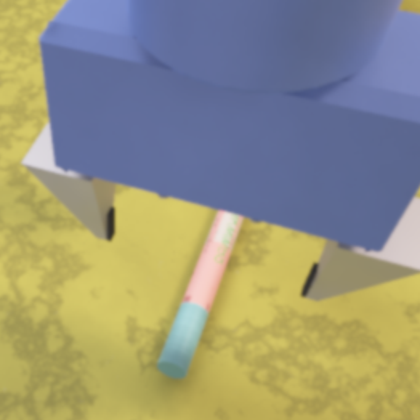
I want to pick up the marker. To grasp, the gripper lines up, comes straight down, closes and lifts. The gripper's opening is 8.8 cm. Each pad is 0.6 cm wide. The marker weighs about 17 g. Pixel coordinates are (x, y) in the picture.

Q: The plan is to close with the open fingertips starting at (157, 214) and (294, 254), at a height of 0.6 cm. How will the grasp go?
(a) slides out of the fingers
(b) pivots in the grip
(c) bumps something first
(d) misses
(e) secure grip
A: e
